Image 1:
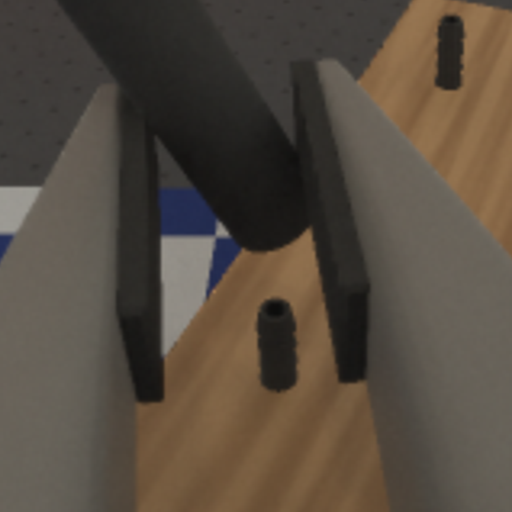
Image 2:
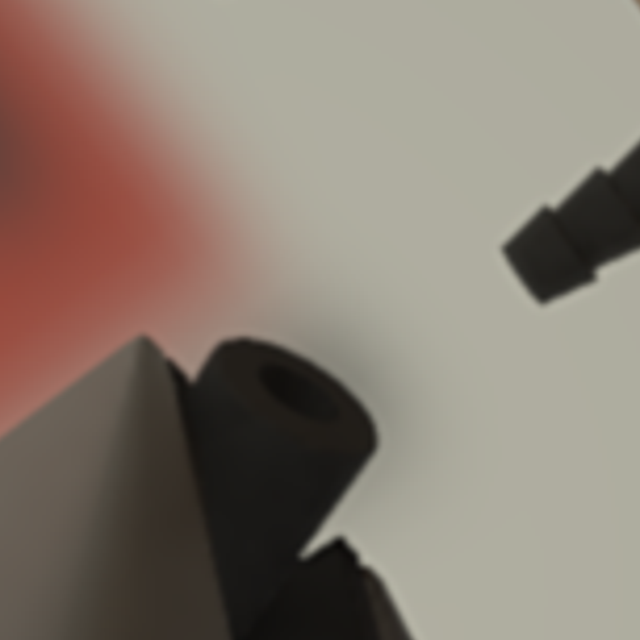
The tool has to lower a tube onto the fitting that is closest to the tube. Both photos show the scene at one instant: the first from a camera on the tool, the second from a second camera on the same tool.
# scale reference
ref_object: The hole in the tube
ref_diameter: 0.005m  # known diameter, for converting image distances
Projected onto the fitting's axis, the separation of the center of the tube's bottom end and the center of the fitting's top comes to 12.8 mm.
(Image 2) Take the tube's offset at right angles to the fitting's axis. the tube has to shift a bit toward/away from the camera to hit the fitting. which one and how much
toward, 0.9 mm

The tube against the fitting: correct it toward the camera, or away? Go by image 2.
toward the camera

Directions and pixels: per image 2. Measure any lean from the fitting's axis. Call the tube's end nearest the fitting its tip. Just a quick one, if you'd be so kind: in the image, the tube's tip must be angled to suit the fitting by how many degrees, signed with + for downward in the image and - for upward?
+20.2°

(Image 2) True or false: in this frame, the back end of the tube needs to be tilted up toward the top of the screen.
True

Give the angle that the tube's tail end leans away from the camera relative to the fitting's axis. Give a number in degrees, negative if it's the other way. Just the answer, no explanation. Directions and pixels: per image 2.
11.1

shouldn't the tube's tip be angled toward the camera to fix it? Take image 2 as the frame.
no

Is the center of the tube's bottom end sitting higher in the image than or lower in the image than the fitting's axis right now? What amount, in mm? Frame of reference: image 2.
Higher, 1.5 mm

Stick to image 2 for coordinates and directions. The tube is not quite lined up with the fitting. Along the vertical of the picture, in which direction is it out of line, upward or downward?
Upward
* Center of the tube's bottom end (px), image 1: (277, 214)
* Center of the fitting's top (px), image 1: (275, 309)
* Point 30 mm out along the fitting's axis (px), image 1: (259, 86)
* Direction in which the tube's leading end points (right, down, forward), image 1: [0.51, 0.66, 0.55]
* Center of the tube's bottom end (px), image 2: (298, 393)
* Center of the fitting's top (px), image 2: (521, 276)
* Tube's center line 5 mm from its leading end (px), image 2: (252, 463)
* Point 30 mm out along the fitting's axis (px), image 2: (67, 585)
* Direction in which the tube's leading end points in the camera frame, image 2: [0.44, -0.72, -0.54]
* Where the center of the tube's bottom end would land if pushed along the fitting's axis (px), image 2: (504, 250)
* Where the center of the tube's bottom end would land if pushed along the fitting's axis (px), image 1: (281, 299)

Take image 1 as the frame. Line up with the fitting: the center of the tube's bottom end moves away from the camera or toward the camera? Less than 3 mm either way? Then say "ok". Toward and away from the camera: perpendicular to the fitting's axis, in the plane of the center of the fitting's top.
ok
